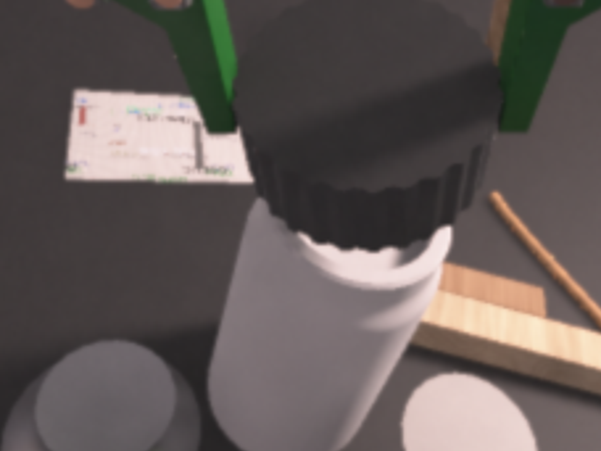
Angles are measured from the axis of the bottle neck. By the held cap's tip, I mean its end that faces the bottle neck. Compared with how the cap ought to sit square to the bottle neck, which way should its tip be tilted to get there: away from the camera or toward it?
Toward it
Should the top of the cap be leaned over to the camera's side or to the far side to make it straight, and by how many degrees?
To the far side, 14 degrees.
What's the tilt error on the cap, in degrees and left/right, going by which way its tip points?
12° right
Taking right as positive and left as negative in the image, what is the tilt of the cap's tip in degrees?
12°
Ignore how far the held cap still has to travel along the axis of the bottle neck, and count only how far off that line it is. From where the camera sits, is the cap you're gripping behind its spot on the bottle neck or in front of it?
In front
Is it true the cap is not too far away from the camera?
Yes
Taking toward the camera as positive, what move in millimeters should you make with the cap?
-4 mm
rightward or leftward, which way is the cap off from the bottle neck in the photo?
leftward
